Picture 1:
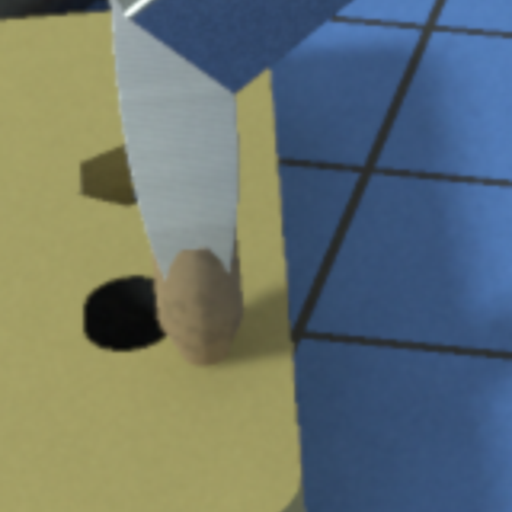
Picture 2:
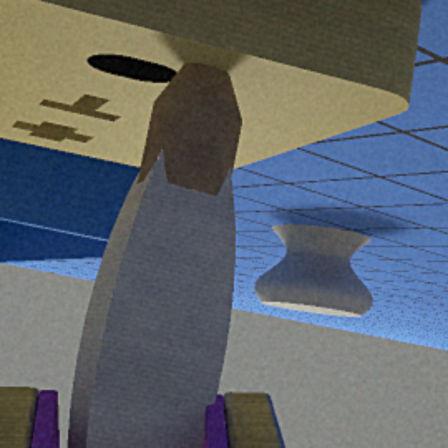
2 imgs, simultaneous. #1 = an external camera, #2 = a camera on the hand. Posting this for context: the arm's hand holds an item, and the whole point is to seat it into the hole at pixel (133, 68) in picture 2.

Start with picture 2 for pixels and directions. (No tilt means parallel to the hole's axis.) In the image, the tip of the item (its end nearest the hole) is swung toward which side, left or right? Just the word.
right
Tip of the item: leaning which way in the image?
Right
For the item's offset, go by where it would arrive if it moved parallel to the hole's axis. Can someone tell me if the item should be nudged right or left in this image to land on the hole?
It should be nudged left.
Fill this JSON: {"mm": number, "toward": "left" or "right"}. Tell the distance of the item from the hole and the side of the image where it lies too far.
{"mm": 6.7, "toward": "right"}
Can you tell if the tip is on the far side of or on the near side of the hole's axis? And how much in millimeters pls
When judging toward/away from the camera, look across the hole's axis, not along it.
Near side, 3.6 mm
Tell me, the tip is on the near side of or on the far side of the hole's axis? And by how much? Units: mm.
Near side, 3.6 mm
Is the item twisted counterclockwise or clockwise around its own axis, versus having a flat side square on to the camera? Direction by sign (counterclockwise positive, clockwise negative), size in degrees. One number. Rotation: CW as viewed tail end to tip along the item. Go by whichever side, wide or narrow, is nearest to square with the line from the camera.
-17.8
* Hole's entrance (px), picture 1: (129, 313)
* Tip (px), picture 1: (205, 348)
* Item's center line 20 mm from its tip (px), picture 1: (181, 115)
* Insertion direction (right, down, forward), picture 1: [-0.03, 0.83, 0.56]
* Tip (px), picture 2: (206, 71)
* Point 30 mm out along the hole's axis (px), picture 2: (84, 384)
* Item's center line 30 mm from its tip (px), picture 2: (140, 397)
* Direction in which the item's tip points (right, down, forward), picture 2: [0.20, -0.98, 0.09]
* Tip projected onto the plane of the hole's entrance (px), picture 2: (206, 68)
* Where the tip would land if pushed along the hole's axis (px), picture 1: (205, 351)
